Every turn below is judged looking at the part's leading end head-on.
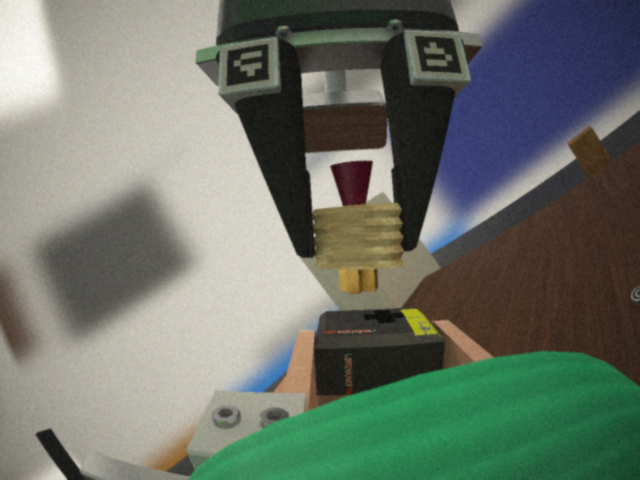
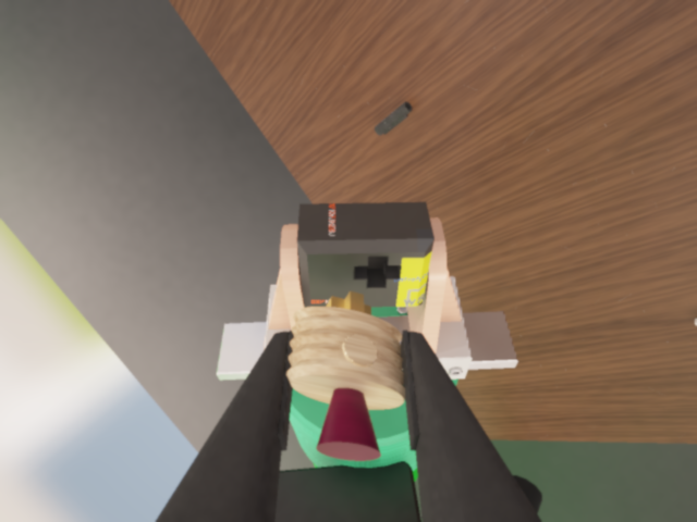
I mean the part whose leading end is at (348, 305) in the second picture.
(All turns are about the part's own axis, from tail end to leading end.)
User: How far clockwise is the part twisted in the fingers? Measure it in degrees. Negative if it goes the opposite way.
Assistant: -22.0
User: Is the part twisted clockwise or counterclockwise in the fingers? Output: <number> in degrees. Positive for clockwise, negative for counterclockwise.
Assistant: -22.0
